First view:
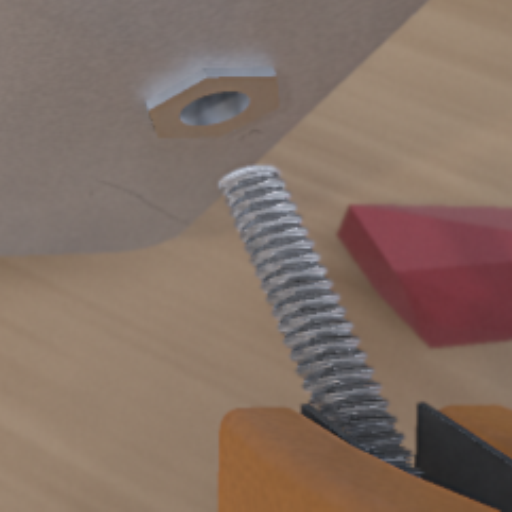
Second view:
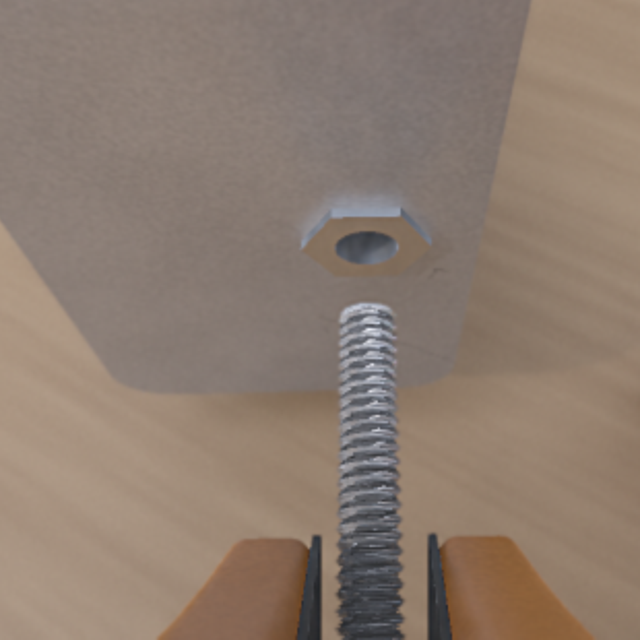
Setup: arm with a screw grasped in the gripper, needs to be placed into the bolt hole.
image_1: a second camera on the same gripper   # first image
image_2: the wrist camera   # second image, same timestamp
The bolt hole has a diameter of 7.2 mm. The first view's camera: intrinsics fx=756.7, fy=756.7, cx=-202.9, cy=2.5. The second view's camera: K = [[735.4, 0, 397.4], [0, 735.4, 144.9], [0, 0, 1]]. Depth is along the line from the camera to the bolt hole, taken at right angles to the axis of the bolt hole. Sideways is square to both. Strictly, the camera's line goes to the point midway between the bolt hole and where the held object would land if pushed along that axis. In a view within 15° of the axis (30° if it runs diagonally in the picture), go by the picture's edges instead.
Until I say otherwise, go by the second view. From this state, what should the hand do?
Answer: It's lined up and straight, so guide it straight in.
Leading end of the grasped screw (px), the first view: [248, 177]
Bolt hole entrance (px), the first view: [214, 108]
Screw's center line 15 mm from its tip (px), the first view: [316, 332]
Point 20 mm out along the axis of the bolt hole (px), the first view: [297, 295]
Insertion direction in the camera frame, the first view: [-0.04, -0.78, 0.63]
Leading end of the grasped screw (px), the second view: [367, 315]
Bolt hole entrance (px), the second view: [366, 248]
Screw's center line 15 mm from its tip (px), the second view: [369, 465]
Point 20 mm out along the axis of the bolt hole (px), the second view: [369, 429]
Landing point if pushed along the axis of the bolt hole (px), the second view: [366, 246]
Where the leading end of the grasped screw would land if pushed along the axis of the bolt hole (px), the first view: [216, 106]
